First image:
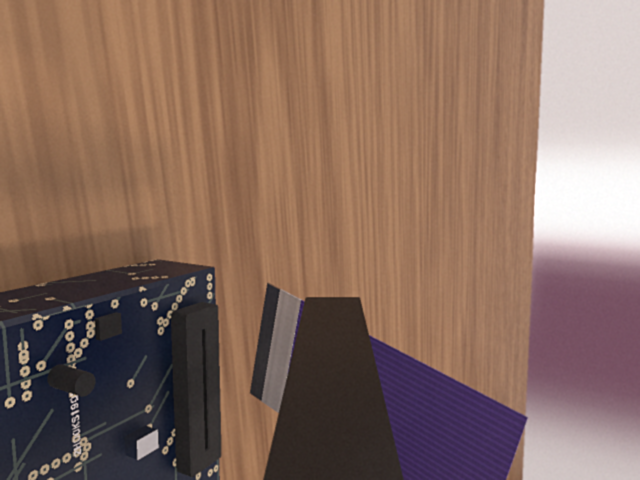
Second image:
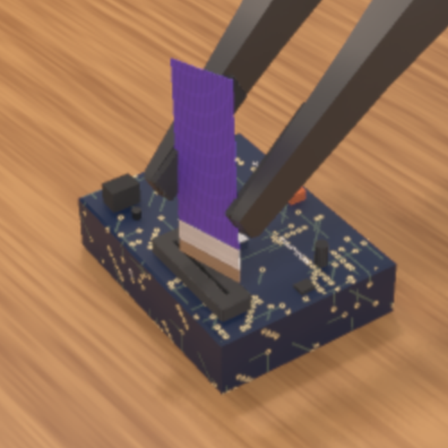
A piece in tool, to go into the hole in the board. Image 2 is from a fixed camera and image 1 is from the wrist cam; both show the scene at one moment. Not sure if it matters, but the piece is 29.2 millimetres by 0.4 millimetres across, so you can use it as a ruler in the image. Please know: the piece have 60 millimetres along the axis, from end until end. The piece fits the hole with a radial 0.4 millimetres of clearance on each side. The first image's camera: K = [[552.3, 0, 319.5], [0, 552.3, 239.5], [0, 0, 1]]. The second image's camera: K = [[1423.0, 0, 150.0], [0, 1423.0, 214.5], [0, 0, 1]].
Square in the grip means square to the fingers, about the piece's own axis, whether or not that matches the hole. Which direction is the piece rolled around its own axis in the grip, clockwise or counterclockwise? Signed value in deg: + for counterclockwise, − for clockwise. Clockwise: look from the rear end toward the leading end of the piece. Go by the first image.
-10.0

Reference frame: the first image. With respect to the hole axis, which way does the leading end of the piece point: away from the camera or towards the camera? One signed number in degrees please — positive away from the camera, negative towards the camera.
0.6

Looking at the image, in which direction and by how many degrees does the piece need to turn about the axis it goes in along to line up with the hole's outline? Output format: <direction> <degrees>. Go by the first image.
clockwise 2.9

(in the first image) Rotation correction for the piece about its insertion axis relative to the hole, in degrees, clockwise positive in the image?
+2.9

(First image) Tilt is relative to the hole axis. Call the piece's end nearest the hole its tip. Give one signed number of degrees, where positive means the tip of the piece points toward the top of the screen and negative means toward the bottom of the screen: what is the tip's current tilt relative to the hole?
15.8

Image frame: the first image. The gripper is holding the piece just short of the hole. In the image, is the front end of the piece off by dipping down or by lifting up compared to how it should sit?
up
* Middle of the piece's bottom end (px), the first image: [258, 339]
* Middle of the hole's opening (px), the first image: [206, 390]
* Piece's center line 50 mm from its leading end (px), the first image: [452, 457]
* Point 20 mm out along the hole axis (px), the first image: [275, 409]
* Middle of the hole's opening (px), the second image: [200, 266]
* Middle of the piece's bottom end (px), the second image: [209, 266]
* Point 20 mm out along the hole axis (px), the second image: [198, 214]
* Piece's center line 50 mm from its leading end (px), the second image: [202, 102]
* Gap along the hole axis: 11.9 mm
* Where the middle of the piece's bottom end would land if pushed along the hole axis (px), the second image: [210, 296]
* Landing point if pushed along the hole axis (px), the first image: [218, 331]
